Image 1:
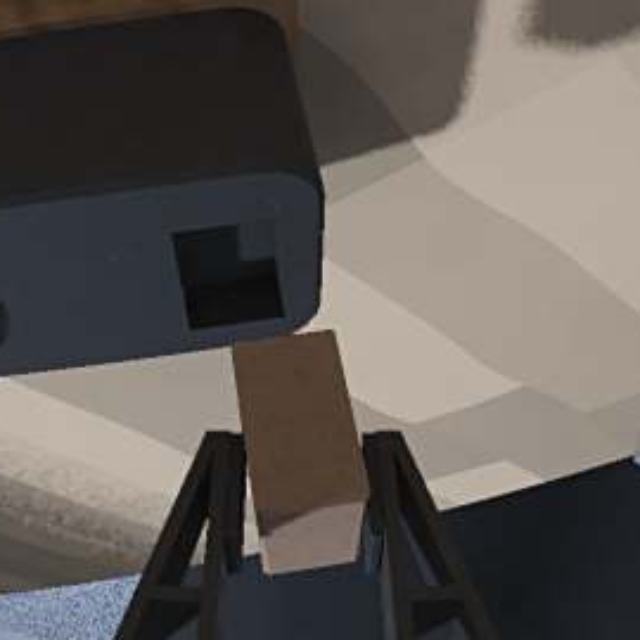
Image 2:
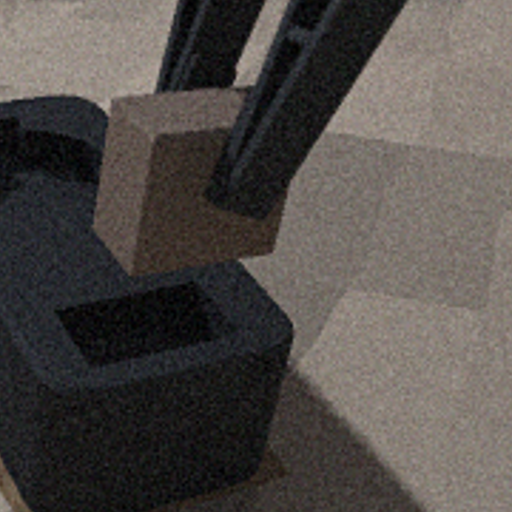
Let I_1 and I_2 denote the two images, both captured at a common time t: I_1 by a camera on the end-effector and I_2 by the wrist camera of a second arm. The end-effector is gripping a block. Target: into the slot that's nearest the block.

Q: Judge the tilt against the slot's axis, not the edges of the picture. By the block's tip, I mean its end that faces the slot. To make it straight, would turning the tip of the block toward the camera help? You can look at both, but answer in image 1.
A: Yes
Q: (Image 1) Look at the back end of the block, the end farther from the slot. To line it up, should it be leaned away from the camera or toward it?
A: Away
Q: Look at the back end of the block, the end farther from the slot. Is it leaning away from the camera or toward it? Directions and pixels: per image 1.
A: Toward it
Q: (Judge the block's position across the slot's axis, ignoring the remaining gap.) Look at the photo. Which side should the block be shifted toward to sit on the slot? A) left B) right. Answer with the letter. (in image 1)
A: A
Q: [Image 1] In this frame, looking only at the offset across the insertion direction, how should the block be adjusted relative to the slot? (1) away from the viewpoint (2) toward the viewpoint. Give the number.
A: 1
